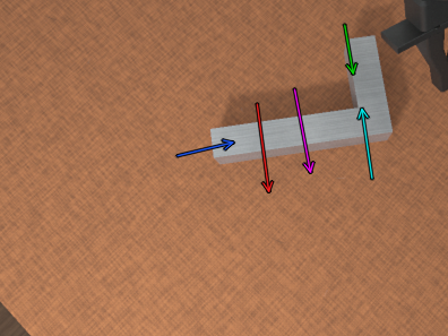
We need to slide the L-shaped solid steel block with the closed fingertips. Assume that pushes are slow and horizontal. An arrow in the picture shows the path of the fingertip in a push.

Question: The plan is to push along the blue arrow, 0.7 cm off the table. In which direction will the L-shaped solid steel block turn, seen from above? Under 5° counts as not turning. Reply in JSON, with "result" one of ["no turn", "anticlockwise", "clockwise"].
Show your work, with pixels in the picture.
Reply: The push goes from (177, 155) to (232, 142).
In the picture, it goes mostly right.
The center of mass is at (320, 117).
The push's line passes through the center of mass.
Pushing right, through the center of mass, slides it with almost no turn.
Answer: {"result": "no turn"}
